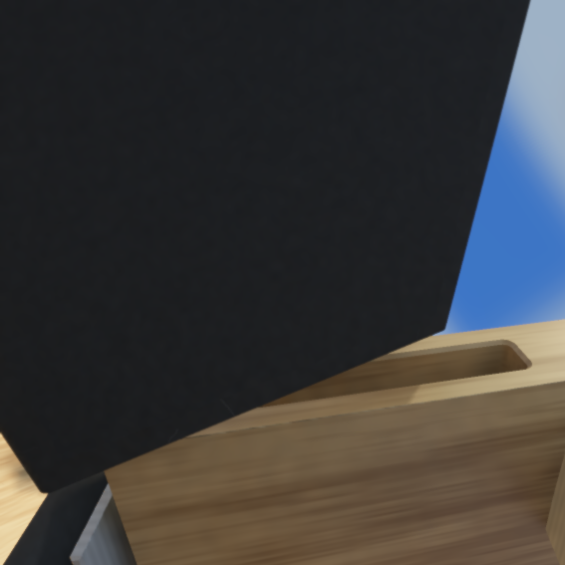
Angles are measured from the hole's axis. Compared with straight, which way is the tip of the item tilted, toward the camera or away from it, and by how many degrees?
Away from the camera, 13°
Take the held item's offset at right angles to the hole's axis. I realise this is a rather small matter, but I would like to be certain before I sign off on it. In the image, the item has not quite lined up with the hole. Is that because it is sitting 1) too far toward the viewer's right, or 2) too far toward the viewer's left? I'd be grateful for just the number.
2
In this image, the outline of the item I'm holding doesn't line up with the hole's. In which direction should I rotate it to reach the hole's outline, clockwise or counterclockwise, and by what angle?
Clockwise, 19°.
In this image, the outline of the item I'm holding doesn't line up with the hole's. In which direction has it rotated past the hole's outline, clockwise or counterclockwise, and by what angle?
Counterclockwise, 19°.
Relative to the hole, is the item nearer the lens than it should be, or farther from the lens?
Nearer
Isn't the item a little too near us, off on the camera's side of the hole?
Yes
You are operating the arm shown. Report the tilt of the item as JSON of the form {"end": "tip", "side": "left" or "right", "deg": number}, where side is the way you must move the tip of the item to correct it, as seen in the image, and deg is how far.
{"end": "tip", "side": "right", "deg": 3}
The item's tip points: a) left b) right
a
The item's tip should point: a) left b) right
b
